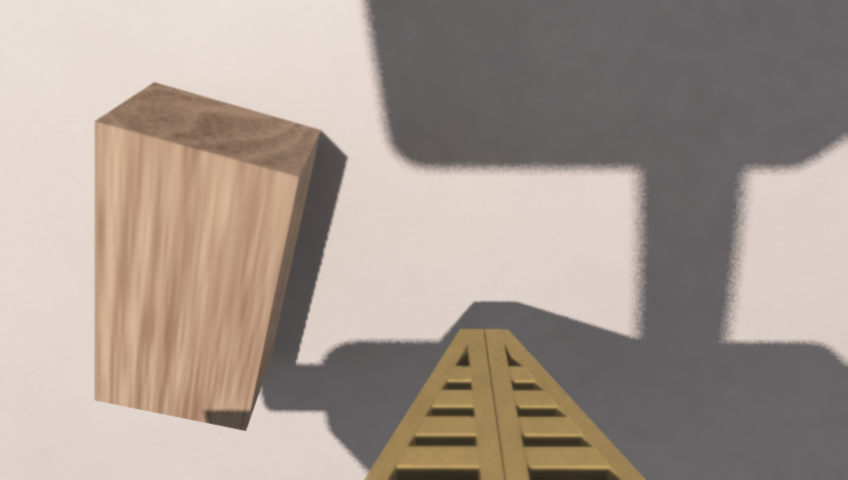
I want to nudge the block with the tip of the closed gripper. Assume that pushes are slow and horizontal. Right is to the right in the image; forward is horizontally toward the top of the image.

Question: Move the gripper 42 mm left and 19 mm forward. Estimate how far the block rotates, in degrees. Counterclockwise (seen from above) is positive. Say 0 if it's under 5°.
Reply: 21

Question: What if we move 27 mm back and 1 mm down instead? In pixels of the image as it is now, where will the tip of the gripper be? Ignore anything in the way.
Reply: (475, 446)
